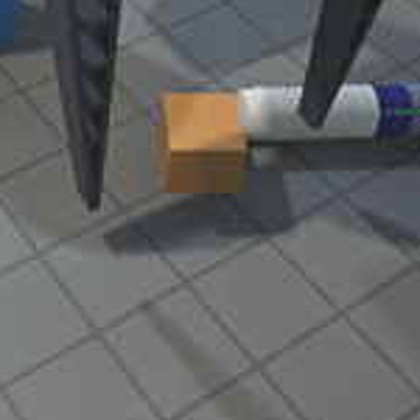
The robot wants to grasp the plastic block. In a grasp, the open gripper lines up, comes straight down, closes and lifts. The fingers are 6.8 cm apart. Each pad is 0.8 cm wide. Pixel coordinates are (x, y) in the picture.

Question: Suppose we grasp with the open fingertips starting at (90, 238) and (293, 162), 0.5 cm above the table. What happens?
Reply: It slips out as the fingers close.
